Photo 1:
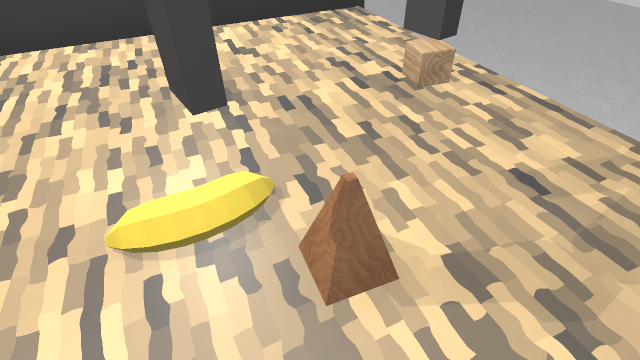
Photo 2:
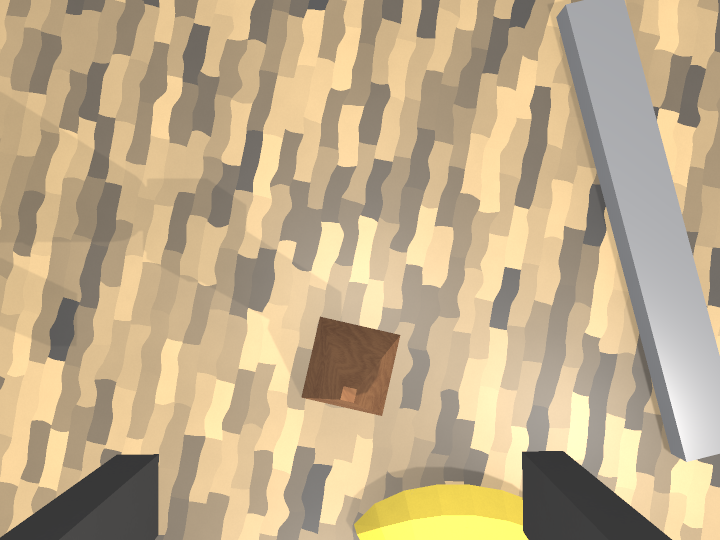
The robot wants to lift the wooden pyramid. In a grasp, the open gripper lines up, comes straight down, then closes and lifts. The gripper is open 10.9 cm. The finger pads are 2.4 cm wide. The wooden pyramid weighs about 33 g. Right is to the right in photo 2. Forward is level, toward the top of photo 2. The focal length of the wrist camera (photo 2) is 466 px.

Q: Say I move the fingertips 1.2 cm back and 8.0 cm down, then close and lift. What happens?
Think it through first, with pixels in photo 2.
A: Open fingertips: (231, 442) and (462, 440)
Their height above the table: 4.0 cm
Way in: clear.
Between the pads: nothing. They close 0.4 cm to the side of it.
Answer: The fingers miss it, and close on air.

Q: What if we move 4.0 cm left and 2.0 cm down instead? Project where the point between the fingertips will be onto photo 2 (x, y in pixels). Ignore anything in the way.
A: (225, 467)

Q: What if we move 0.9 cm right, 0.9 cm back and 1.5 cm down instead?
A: (370, 499)

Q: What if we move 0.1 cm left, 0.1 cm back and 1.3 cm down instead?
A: (338, 477)

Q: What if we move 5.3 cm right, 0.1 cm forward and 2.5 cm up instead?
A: (550, 533)
